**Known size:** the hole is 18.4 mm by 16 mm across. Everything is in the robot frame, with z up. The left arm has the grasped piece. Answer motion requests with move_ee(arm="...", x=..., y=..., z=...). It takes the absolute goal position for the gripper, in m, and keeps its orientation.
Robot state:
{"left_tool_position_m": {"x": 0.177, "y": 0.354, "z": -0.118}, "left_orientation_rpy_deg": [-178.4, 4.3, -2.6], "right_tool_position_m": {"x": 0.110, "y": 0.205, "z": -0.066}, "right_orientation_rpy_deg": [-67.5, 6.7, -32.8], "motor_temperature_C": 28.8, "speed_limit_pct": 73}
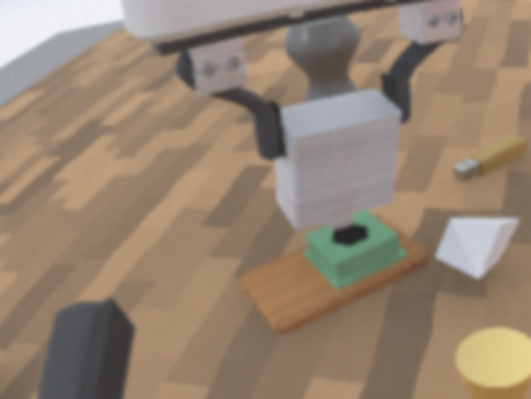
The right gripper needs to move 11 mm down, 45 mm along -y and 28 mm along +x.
move_ee(arm="right", x=0.138, y=0.160, z=-0.077)
